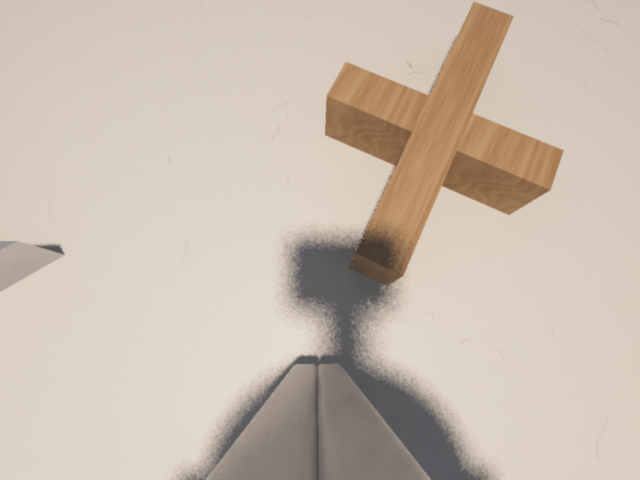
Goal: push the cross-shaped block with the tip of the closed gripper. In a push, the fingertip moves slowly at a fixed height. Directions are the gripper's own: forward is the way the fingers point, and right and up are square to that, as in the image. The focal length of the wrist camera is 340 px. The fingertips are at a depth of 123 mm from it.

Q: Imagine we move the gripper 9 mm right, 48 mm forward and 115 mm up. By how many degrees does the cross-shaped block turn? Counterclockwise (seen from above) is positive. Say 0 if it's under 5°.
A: -48

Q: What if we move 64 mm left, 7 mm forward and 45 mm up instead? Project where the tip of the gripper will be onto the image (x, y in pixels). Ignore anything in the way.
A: (139, 261)
